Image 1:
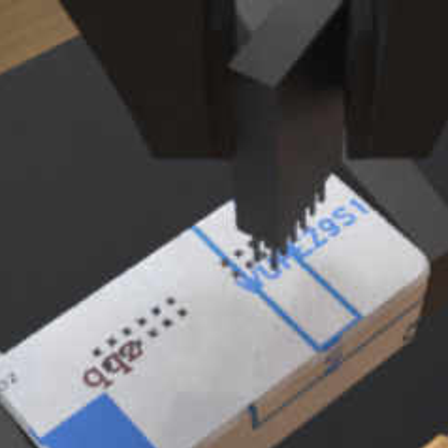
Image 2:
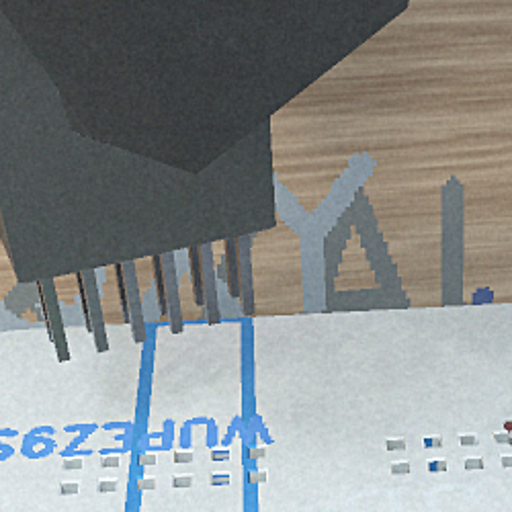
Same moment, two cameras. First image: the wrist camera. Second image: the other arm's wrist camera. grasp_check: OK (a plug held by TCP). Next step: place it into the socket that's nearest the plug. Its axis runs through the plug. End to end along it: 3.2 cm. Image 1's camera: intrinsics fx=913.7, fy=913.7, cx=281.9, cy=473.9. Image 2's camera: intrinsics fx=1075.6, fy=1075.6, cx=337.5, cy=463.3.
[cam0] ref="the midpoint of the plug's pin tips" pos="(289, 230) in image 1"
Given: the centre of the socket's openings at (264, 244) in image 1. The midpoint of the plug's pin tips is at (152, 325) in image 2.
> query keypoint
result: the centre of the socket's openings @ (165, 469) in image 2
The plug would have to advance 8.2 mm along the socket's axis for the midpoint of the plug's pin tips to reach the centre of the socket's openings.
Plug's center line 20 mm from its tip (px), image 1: (290, 116)
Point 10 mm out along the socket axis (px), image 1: (263, 197)
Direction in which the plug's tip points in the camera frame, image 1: [0.01, 0.40, 0.92]
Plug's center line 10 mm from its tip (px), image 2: (132, 187)
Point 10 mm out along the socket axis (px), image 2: (145, 348)
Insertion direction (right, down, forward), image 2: [0.01, 0.75, 0.66]
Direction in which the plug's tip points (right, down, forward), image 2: [0.01, 0.75, 0.66]
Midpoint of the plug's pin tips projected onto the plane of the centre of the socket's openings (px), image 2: (167, 420)
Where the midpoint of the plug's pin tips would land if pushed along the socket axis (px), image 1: (289, 267)

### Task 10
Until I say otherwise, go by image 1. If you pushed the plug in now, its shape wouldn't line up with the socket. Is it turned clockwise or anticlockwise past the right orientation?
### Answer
It's turned anticlockwise past it.

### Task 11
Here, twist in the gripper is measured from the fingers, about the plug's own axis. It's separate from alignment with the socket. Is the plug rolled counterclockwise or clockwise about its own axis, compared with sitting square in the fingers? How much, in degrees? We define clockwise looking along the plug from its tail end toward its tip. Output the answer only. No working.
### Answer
30° clockwise

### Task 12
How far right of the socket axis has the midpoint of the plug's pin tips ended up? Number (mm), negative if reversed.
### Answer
3.5

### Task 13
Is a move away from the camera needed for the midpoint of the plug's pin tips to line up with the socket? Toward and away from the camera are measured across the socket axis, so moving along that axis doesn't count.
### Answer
Yes

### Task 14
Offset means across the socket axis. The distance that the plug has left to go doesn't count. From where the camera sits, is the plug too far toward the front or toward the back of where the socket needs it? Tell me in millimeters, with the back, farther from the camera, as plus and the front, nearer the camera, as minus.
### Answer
-4.1 mm
